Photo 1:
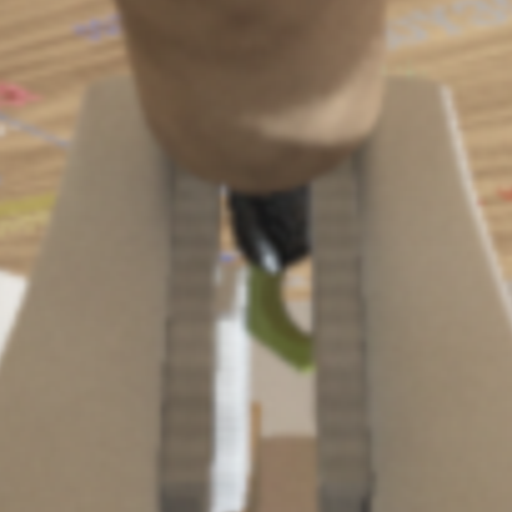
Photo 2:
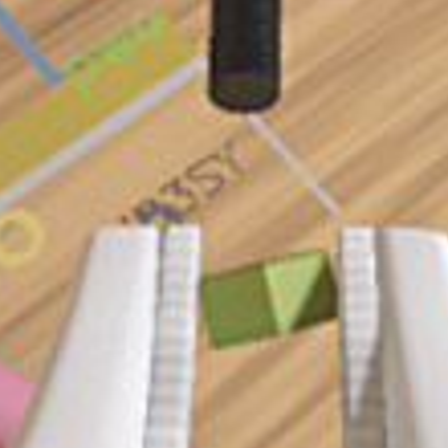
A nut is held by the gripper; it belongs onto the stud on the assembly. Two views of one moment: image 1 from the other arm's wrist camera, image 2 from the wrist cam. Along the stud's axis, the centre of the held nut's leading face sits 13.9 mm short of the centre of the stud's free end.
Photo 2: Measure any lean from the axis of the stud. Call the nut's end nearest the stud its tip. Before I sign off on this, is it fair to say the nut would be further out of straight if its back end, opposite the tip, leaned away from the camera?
Yes
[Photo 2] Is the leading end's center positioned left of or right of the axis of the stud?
Right
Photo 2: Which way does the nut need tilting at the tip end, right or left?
Right
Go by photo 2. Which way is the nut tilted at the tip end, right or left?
Left
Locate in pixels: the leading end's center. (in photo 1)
(304, 296)
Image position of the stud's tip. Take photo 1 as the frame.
(276, 229)
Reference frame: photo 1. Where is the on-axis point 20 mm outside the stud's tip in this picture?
(285, 326)
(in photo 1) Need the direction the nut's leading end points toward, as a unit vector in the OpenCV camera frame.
[-0.34, -0.17, -0.93]
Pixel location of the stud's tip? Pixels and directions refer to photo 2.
(243, 97)
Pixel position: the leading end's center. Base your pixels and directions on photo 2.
(259, 263)
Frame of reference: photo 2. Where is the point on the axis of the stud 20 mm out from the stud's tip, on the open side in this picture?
(236, 339)
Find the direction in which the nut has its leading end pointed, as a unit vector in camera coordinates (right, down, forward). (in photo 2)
[-0.24, -0.97, 0.10]
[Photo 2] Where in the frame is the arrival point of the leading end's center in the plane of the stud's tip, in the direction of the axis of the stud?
(262, 100)
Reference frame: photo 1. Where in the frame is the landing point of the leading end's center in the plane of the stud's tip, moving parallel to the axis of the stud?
(299, 226)
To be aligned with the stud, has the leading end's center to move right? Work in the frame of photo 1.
No
